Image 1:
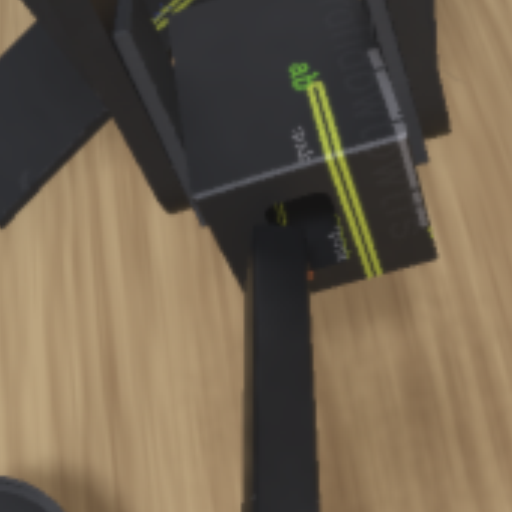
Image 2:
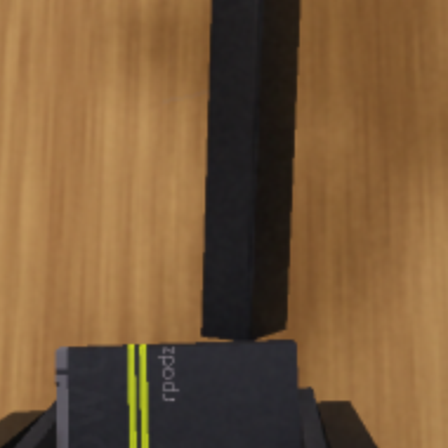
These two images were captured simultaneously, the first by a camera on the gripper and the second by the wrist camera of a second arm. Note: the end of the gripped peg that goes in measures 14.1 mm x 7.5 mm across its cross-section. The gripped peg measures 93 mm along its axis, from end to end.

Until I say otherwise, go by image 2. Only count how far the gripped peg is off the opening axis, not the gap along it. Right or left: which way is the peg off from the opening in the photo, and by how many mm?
Right, 6.2 mm
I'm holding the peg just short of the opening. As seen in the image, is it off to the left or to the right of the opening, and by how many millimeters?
To the right, 6.2 mm
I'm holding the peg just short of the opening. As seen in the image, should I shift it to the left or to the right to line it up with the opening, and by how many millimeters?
To the left, 6.2 mm
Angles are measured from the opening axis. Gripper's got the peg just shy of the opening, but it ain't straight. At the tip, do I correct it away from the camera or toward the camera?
Toward
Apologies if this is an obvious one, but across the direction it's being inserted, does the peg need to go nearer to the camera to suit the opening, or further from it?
nearer
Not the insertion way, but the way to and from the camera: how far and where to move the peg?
1.8 mm closer to the camera
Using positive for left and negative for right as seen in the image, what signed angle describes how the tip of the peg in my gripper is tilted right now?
4°
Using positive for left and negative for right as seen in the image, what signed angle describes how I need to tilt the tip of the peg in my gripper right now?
-4°
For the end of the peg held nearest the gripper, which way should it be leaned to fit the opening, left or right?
left
